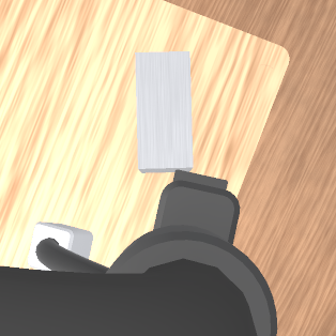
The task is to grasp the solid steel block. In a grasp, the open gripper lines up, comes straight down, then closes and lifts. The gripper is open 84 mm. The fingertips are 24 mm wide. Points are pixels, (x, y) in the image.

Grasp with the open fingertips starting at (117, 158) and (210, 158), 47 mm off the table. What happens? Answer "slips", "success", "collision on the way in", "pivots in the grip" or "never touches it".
pivots in the grip
